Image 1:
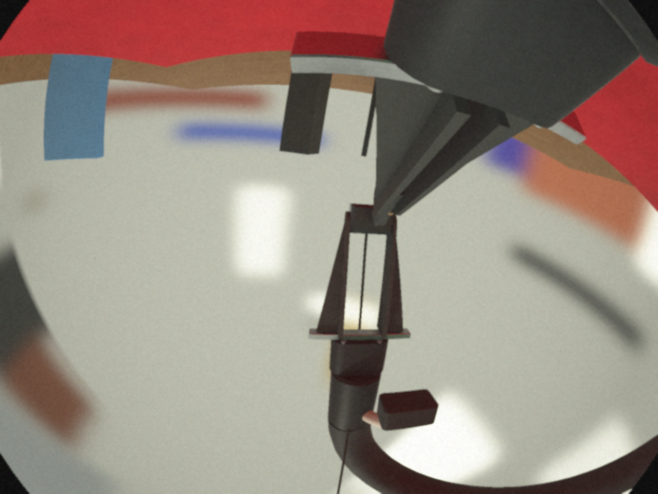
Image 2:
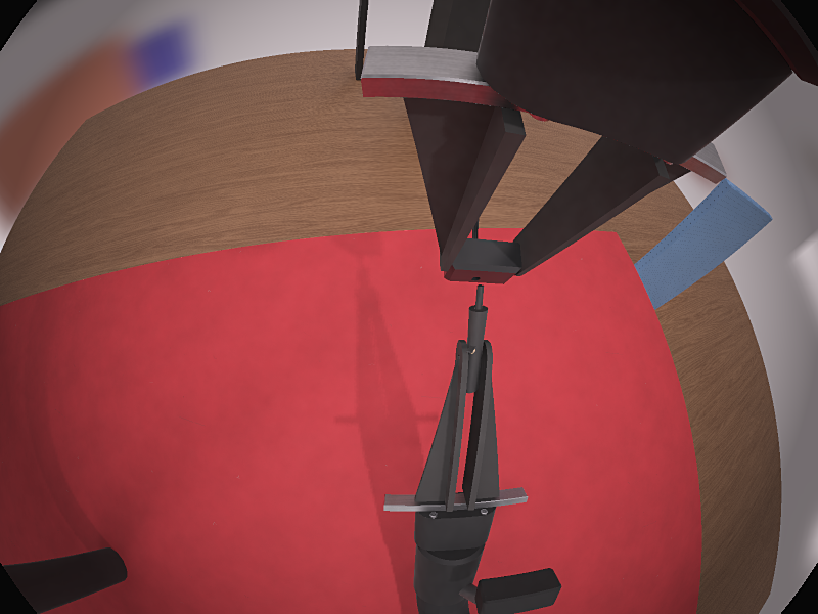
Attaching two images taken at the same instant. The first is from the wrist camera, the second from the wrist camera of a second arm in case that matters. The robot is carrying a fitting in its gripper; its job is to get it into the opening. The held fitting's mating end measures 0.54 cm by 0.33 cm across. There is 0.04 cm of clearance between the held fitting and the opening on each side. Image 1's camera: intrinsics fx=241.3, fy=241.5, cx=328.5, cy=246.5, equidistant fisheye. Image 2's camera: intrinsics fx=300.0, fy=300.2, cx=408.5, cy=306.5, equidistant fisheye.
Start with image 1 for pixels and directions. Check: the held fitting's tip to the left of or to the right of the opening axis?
Left

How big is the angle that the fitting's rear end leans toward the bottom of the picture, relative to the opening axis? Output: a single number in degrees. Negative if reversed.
-28

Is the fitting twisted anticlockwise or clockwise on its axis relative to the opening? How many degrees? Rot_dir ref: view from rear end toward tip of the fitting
Can't tell exactly from this view: somewhere between 2° clockwise and 34° anticlockwise. I'd look again from closer, or from another side.

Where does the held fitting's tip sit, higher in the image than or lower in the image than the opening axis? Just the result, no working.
Lower

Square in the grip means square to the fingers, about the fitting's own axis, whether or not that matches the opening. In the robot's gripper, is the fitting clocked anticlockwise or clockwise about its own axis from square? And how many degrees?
Hard to tell from this view: probably between 0° and 36° anticlockwise. I'd look again from closer, or from another side.
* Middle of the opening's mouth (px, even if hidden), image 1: [376, 215]
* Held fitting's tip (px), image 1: [375, 223]
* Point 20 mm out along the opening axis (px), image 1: [382, 217]
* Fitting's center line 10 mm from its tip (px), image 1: [378, 218]
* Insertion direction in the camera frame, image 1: [-0.03, -0.19, 0.98]
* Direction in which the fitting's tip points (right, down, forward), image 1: [-0.03, 0.29, 0.96]
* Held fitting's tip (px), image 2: [480, 285]
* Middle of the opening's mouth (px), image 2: [476, 279]
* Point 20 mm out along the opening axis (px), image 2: [476, 316]
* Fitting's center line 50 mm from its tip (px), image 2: [471, 373]
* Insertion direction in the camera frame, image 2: [0.04, -0.98, 0.21]
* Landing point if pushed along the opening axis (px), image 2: [480, 275]
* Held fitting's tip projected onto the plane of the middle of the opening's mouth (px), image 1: [374, 222]

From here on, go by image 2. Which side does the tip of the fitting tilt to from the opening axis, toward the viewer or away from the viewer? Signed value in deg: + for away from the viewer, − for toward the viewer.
-27
